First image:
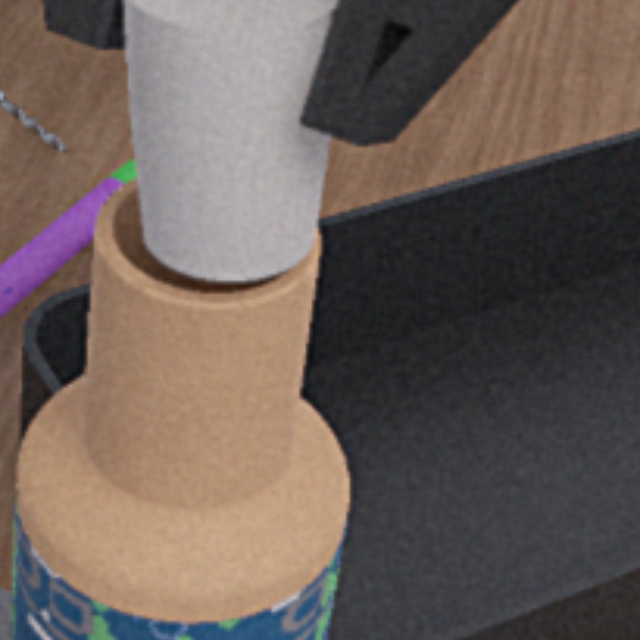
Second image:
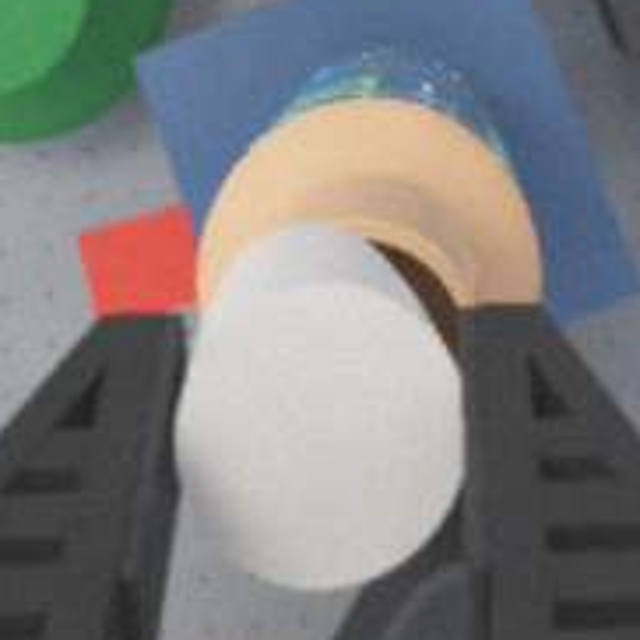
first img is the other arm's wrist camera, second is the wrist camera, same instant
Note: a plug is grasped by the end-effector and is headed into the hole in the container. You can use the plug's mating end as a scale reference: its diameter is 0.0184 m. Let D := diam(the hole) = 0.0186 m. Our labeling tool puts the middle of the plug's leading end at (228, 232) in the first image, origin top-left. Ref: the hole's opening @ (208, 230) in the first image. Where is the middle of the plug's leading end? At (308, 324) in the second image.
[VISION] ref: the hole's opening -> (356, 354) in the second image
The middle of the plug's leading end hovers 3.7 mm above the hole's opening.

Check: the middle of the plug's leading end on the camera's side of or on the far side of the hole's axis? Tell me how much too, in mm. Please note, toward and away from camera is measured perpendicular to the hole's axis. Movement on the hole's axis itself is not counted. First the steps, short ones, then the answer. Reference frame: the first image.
The first image: leading end at (228, 232), hole at (208, 230)
The second image: leading end at (308, 324), hole at (356, 354)
Let g be the gap along the axis, d the offset away from the first image's camera, and s the offset to the right in the first image
s ≈ 2.0 mm
In the first image it looks 0.0 mm out along the axis: 0.78 g + 0.62 d = 0.0
In the second image it looks -1.7 mm out along the axis: 0.23 g + 0.8 d + 0.56 s = -1.7
Solving: g = 3.6 mm, d = -4.6 mm
Answer: 4.6 mm to the camera's side

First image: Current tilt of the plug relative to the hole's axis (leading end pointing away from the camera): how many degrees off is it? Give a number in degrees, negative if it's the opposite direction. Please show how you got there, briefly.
Leading end at (228, 232)
20 mm back along its center line: (233, 43)
If it were straight, that would be at (248, 55)
The difference has a component of 11.9 px away from the camera
At about 6.27 px/mm, that's 11.9 / 6.27 = 1.9 mm
Its rear end leans asin(1.9 / 20) = 5° that way, so its leading end points towards the camera
Answer: -5

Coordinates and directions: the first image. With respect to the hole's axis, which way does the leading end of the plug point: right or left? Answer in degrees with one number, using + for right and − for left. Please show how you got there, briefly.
Leading end at (228, 232)
20 mm back along its center line: (233, 43)
If it were straight, that would be at (248, 55)
The difference has a component of 15.9 px left
At about 11.35 px/mm, that's 15.9 / 11.35 = 1.4 mm
Its rear end leans asin(1.4 / 20) = 4° that way, so its leading end points right
Answer: 4
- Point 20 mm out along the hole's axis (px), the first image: (225, 59)
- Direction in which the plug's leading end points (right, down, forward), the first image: [0.00, 0.86, 0.51]
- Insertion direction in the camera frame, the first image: [-0.07, 0.81, 0.59]
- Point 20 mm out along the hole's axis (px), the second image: (345, 422)
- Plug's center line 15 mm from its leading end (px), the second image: (316, 382)
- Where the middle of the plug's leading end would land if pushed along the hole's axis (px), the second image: (311, 314)
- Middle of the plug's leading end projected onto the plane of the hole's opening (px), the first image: (225, 262)

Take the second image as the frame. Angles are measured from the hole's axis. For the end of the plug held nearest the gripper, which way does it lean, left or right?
right

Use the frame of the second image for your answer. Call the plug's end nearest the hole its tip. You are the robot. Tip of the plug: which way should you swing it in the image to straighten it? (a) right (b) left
a

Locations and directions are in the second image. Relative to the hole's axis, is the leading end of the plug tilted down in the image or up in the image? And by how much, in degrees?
3° up

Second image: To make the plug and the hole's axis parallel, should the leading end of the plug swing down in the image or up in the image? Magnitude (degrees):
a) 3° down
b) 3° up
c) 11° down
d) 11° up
a

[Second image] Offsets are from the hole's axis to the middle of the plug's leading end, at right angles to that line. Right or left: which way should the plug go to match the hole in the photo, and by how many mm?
Right, 3.8 mm

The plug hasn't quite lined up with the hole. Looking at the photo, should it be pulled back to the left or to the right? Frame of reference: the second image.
It should be pulled back to the right.
